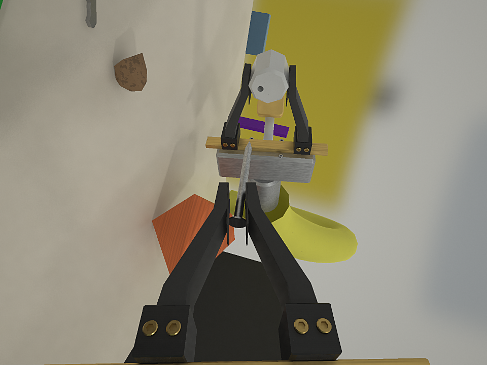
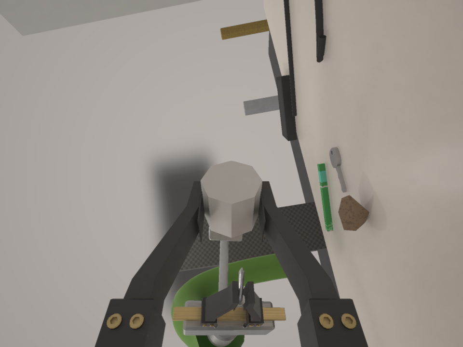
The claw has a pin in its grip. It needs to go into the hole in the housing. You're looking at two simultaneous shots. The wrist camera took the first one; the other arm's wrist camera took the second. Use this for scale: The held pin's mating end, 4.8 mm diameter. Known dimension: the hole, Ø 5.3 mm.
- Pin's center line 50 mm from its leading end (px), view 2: (240, 293)
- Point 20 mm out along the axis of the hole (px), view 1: (258, 103)

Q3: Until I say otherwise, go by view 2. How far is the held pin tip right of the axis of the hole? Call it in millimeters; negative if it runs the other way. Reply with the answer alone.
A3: +1.7

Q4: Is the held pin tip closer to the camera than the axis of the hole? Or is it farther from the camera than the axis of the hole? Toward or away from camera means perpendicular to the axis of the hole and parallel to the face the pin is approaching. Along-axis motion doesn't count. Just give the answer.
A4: Farther

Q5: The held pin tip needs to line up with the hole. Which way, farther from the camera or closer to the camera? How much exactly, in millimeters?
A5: Closer, 3.0 mm
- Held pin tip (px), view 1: (249, 141)
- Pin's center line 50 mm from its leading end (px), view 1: (240, 201)

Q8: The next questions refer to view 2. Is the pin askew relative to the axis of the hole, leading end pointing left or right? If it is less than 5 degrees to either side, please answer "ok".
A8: ok
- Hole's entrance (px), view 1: (260, 88)
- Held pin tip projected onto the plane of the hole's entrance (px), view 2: (244, 215)
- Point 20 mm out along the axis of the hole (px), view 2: (241, 236)
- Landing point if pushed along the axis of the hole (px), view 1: (258, 85)
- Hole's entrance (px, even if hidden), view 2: (241, 218)
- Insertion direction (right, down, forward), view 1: [0.12, -0.78, 0.62]
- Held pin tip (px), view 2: (241, 267)
